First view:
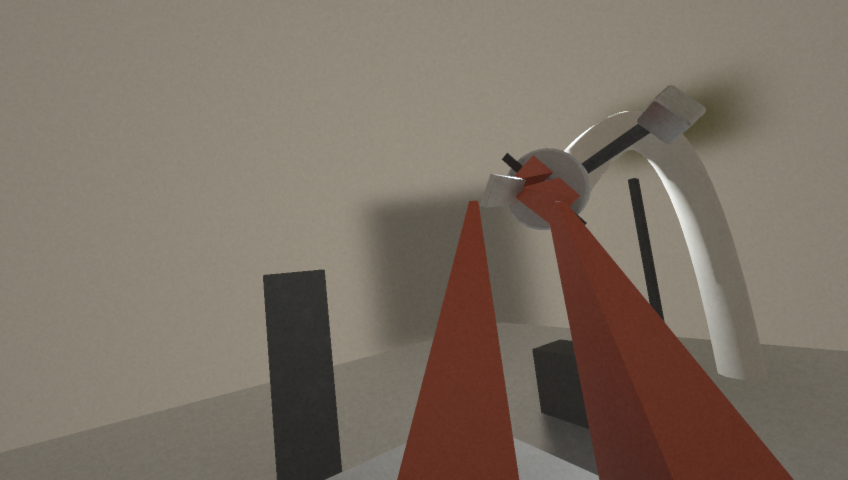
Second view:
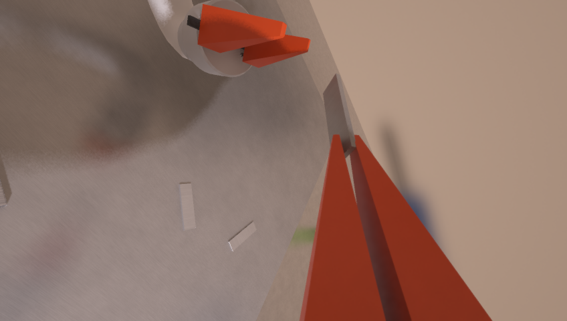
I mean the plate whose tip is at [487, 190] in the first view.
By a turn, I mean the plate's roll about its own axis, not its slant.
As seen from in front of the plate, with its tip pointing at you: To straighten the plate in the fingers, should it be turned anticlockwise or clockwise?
clockwise
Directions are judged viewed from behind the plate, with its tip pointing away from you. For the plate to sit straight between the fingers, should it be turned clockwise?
no
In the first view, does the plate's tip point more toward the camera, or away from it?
toward
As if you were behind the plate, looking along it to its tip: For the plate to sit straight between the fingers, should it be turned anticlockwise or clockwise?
anticlockwise
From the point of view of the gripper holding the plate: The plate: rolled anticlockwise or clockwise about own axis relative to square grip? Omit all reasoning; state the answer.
clockwise
